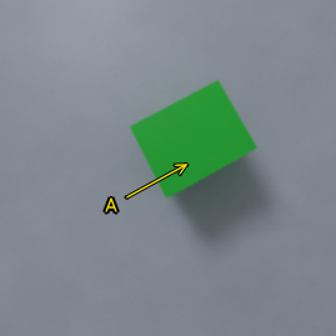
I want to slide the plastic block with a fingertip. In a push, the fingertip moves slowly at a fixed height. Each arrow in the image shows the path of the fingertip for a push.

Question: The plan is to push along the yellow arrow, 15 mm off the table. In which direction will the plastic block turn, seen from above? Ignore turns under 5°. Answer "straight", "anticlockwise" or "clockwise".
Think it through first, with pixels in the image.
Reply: The push goes from [126, 197] to [186, 164].
In the image, it goes mostly right.
The center of mass is at [193, 142].
The push's line passes below the center of mass.
Pushing right, below the center of mass, turns it counterclockwise.
Answer: anticlockwise
